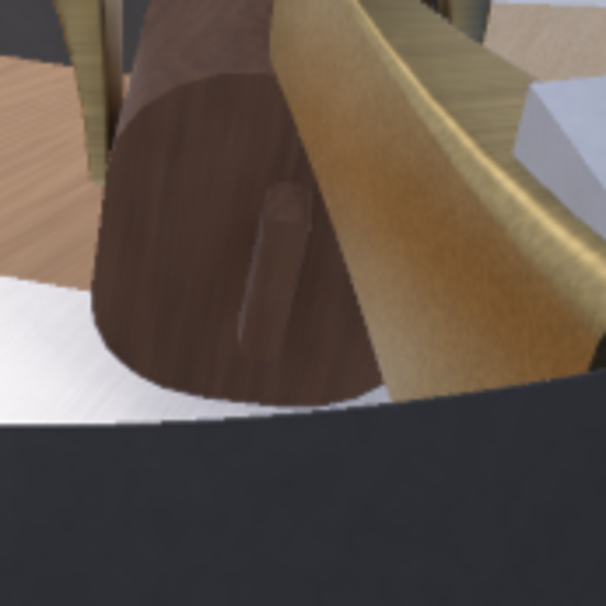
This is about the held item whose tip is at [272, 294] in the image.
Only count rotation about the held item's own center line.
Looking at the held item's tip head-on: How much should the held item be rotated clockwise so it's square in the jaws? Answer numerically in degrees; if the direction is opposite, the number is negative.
-11
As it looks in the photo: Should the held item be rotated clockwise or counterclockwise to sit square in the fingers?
Counterclockwise
